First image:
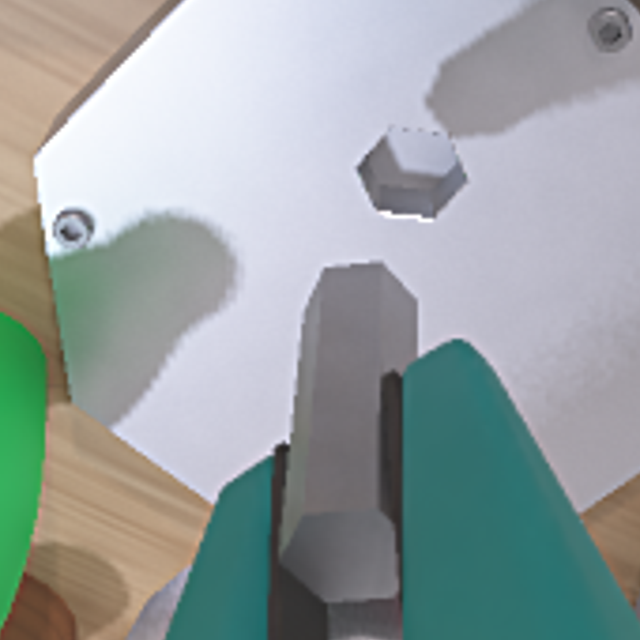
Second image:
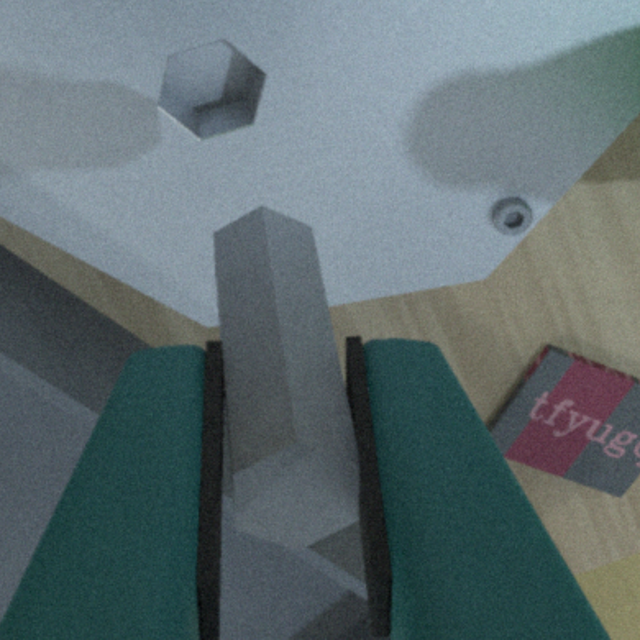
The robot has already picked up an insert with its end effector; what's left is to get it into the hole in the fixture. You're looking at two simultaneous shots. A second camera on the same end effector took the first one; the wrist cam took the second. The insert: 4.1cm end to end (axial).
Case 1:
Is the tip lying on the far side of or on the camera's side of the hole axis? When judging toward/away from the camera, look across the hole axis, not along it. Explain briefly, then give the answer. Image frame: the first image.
The first image: tip at (360,306), hole at (412,174)
The second image: tip at (263,253), hole at (212,91)
Let g be the gap along the axis, d the offset away from the first image's camera, and s the offset to the right in the first image
s ≈ -6.5 mm
In the first image it looks 15.1 mm out along the axis: 0.47 g + 0.88 d + 0.03 s = 15.1
In the second image it looks 19.6 mm out along the axis: 0.44 g - 0.69 d - 0.58 s = 19.6
Solving: g = 34.4 mm, d = -1.0 mm
Answer: Camera's side
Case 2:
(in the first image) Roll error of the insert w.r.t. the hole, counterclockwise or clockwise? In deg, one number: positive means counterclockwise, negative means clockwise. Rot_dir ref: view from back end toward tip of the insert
15
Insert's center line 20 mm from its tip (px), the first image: (355,413)
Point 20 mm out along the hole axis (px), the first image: (414,250)
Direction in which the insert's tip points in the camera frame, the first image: [0.01, -0.53, 0.85]
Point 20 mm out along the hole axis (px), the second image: (218,160)
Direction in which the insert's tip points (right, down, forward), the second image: [-0.11, -0.51, 0.86]
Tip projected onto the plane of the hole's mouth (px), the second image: (244,120)
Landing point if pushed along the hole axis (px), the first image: (365,166)
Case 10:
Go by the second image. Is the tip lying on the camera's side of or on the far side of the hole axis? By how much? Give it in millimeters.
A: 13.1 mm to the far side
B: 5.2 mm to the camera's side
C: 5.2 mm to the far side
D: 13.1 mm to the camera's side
C
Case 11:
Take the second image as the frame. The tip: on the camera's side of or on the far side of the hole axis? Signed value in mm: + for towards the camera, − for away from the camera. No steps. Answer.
-5.2
